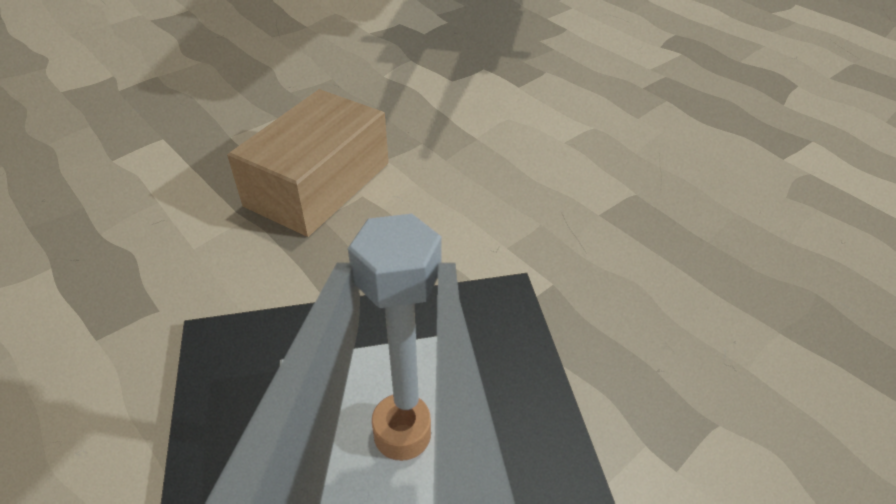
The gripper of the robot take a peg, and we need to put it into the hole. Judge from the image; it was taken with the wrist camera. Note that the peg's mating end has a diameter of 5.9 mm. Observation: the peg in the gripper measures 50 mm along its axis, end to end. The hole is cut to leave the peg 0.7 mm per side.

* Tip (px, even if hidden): (406, 400)
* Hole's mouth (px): (401, 417)
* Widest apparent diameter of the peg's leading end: 18 px
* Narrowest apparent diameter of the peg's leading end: 16 px
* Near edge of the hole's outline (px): (402, 431)
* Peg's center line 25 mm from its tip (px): (401, 331)
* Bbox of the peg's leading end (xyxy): [397, 392, 415, 408]
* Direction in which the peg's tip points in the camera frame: [0.00, 0.73, 0.68]
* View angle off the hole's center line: 30.1 deg
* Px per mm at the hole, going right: 4.2
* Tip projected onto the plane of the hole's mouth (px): (407, 417)
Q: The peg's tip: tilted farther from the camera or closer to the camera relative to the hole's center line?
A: Closer
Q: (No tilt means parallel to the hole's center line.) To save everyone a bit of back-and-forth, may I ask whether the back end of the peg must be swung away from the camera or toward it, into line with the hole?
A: Toward
